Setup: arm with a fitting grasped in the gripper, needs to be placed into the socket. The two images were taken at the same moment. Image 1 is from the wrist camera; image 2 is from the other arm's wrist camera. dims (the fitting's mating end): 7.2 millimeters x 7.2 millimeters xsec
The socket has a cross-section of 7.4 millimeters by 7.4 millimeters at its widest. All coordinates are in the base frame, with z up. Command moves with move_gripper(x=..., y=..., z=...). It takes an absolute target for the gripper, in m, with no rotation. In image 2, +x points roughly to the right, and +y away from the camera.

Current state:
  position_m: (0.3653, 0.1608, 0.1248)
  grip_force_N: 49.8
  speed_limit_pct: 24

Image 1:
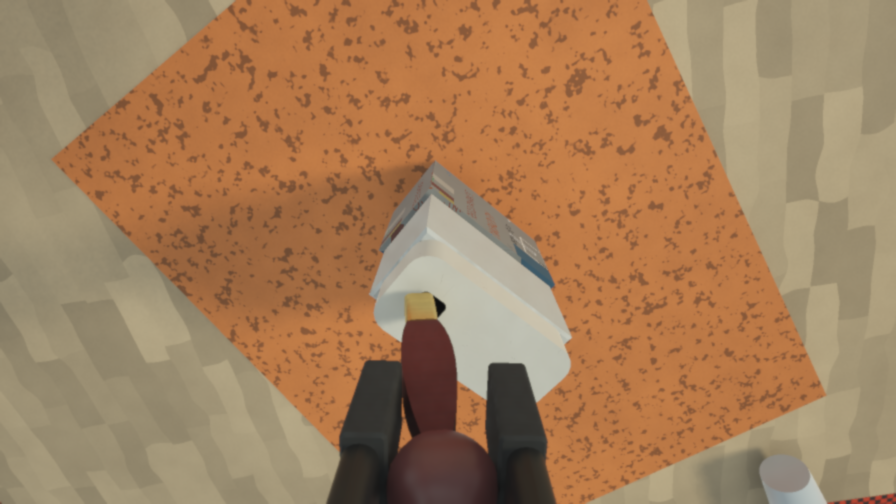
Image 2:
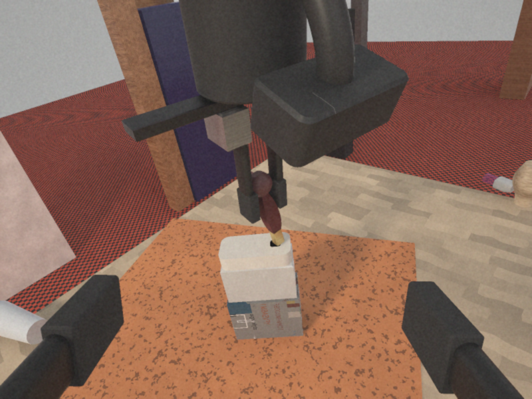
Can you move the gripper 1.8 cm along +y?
move_gripper(x=0.3653, y=0.1788, z=0.1248)

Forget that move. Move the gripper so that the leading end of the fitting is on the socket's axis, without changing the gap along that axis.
move_gripper(x=0.3626, y=0.1608, z=0.1248)
